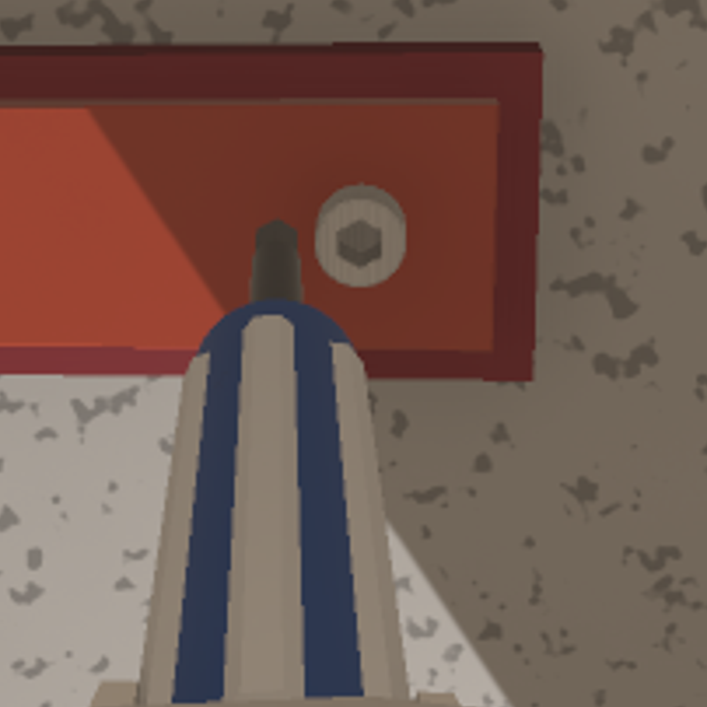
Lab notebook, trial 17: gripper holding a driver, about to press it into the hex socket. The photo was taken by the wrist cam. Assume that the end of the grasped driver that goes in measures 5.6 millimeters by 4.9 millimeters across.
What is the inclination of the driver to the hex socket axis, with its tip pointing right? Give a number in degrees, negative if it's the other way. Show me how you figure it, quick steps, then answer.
Tip at [276, 239]
50 mm back along its center line: [276, 389]
If it were straight, that would be at [240, 387]
The difference has a component of 36.0 px right
At about 10.8 px/mm, that's 36.0 / 10.8 = 3.3 mm
Its back end leans asin(3.3 / 50) = 4° that way, so its tip points left
=> -4
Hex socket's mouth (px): [359, 244]
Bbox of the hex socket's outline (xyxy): [338, 221, 381, 266]
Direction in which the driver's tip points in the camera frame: [0.03, -0.29, 0.96]
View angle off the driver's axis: 16°
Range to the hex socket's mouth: 20.8 cm
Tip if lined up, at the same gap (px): [359, 247]
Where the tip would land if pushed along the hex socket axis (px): [277, 237]
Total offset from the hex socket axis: 10.0 mm
